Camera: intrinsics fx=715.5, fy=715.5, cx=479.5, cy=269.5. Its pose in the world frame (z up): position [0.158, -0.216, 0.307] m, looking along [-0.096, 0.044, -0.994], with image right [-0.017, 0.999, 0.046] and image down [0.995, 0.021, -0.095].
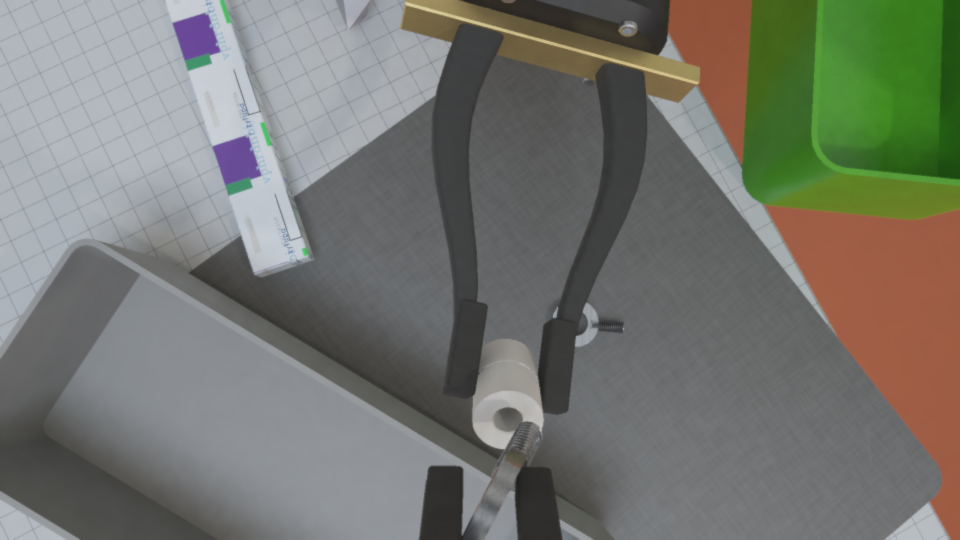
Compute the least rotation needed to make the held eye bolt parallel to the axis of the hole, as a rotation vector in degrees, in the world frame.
[-19, -1, 11]
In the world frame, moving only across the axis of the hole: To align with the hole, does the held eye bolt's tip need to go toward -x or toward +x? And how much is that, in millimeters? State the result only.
+x, 3.0 mm
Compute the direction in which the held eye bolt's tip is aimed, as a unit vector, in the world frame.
[-0.47, 0.40, -0.79]
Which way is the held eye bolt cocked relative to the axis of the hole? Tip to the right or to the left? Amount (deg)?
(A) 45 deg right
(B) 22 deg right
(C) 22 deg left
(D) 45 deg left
B
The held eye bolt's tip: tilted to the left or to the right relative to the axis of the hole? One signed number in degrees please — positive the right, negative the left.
22
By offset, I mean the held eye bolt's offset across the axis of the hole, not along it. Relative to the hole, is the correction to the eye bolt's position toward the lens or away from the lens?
Away from the lens
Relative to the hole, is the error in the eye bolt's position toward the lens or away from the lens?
Toward the lens
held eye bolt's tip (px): (530, 432)
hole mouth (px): (507, 420)
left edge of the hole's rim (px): (493, 421)
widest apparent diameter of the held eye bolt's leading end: 28 px
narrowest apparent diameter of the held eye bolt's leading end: 21 px
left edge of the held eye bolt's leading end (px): (517, 430)
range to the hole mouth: 16.6 cm
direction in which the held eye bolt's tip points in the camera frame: [0.37, -0.38, 0.85]
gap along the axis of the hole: 8.7 mm
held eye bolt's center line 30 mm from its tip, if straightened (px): (541, 537)
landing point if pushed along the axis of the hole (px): (527, 408)
